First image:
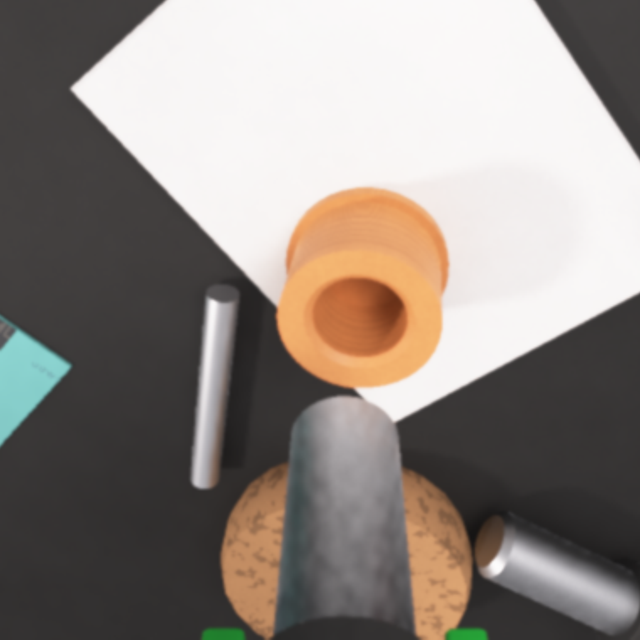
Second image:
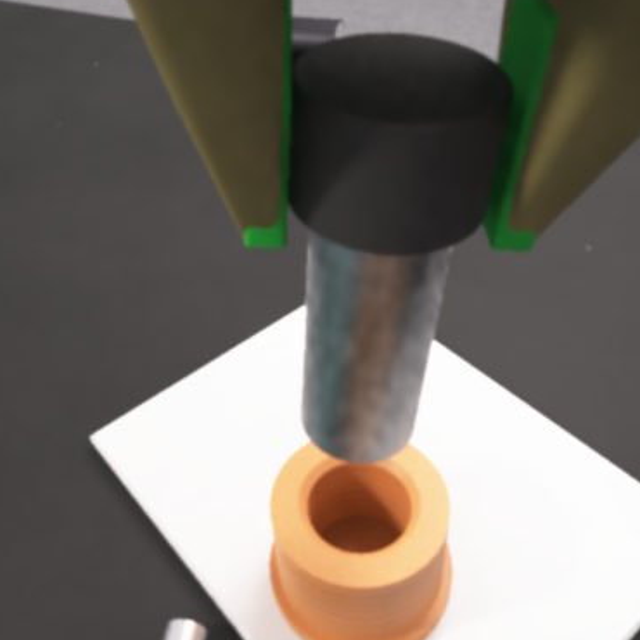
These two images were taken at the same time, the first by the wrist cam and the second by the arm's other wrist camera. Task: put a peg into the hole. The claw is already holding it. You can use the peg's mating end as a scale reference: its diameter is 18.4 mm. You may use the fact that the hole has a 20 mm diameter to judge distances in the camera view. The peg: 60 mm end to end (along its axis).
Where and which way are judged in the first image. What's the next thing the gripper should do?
Tilt the peg's back end 5° to the left, pivoting on its tip. Move the peg 3.7 mm toward the viewer. Then push it straight in.
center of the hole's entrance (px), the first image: [359, 322]
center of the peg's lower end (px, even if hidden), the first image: [344, 430]
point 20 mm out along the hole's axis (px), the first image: [350, 385]
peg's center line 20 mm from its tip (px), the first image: [344, 523]
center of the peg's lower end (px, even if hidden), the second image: [356, 424]
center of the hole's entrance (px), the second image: [358, 501]
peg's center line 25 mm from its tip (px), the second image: [371, 309]
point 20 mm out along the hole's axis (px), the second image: [357, 435]
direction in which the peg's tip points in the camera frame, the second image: [-0.02, 0.76, 0.65]
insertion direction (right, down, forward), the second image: [0.08, 0.75, 0.66]
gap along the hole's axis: 27.7 mm
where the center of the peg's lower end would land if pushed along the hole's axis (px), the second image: [358, 518]
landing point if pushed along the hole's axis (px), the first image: [357, 337]
